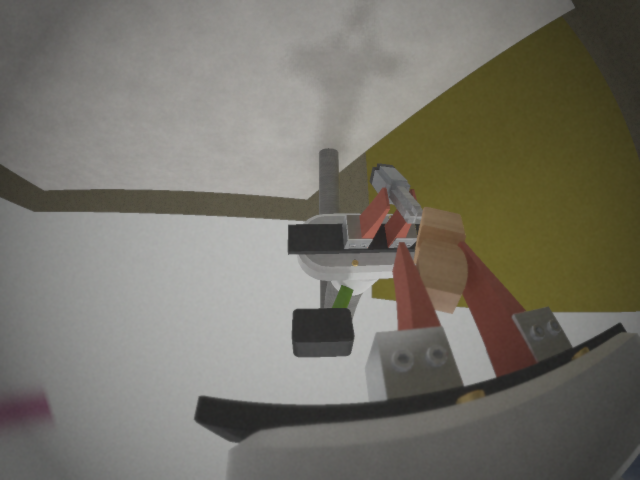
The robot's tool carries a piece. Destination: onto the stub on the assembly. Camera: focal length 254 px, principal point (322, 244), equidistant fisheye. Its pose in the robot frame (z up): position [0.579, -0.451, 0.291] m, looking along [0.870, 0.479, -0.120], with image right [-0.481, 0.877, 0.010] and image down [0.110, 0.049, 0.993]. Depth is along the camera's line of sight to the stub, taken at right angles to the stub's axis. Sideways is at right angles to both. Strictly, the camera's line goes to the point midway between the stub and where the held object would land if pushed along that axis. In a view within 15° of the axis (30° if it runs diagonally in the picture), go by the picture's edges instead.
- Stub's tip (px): (415, 216)
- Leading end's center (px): (438, 227)
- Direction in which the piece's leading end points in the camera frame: [0.38, -0.47, 0.79]
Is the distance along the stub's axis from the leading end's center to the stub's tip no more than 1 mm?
No
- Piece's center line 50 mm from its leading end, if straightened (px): (497, 310)
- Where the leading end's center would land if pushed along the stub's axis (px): (426, 212)
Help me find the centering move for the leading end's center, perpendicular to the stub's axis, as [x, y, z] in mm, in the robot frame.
[3.7, -4.4, 2.0]
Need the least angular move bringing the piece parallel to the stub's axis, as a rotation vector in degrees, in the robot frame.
[-21, -4, -21]
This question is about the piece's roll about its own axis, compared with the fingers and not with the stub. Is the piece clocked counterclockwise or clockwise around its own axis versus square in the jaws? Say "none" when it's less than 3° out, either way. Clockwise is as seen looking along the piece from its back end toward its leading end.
none
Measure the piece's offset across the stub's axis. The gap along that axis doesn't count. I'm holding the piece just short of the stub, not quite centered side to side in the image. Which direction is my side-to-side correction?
Leftward.
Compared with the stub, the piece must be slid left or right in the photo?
Left
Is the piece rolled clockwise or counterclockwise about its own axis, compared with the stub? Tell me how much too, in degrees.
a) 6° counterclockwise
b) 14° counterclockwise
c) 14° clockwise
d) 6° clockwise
a
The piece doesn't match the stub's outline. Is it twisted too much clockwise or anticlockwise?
anticlockwise
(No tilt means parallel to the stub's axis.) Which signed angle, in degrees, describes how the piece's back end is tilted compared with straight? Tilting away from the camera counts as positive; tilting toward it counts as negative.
-26°
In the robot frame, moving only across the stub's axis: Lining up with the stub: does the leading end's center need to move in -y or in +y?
-y
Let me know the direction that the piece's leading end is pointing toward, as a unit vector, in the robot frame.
[0.45, 0.69, -0.56]
